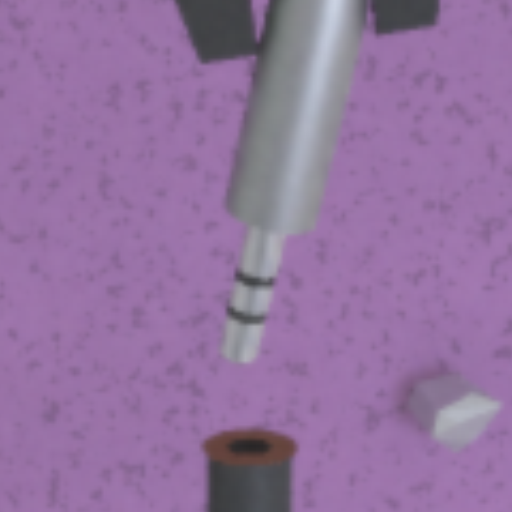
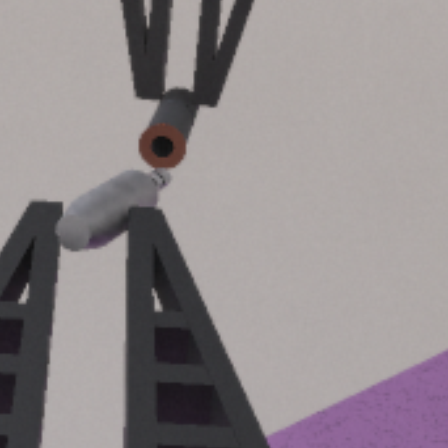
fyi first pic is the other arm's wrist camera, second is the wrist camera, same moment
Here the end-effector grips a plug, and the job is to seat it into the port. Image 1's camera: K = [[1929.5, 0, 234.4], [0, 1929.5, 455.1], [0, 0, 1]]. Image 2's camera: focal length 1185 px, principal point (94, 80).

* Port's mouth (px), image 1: (249, 447)
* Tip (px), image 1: (236, 357)
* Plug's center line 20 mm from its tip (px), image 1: (285, 148)
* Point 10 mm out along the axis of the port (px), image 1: (250, 340)
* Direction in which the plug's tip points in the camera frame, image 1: [-0.20, 0.85, 0.48]
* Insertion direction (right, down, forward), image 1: [-0.01, 0.92, 0.38]
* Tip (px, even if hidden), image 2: (162, 176)
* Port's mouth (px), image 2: (162, 146)
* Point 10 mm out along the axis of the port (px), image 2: (154, 165)
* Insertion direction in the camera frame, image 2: [0.19, -0.27, 0.94]
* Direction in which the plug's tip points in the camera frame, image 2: [0.37, -0.13, 0.92]
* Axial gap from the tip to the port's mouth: 7.5 mm
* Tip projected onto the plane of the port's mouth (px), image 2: (168, 162)
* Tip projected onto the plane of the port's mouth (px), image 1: (235, 435)

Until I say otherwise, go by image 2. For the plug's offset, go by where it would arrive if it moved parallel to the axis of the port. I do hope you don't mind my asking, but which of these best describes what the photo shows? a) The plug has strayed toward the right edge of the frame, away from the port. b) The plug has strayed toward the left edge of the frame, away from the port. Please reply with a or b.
a

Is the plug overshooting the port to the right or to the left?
right

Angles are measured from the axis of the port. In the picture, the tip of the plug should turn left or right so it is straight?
left

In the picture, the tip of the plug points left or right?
right

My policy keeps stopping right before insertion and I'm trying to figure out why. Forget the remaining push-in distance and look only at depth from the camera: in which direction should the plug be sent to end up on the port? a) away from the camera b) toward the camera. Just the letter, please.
b

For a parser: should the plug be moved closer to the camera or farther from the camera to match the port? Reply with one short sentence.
It should be moved closer to the camera.

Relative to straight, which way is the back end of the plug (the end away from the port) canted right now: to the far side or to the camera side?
Camera side

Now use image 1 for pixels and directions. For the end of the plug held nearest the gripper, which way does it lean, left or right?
right

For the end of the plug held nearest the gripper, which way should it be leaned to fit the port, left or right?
left
